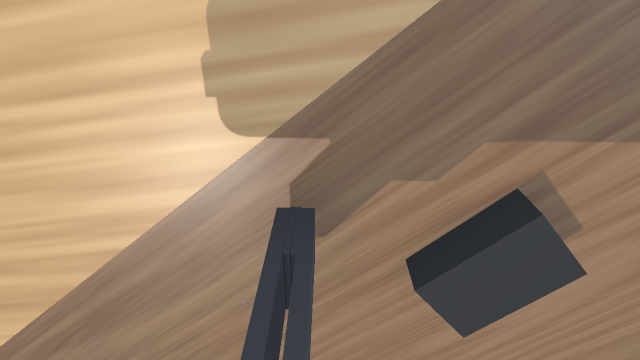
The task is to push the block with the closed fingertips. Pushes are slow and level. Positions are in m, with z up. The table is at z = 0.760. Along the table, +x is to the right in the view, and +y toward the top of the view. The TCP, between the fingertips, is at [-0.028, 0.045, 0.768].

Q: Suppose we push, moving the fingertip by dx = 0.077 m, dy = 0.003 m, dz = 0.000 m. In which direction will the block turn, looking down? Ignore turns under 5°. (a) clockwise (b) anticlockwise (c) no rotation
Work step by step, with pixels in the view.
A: The push goes from [296, 233] to [534, 228].
In the view, it goes mostly right.
The center of mass is at [489, 266].
The push's line passes above the center of mass.
Pushing right, above the center of mass, turns it clockwise.
Answer: a
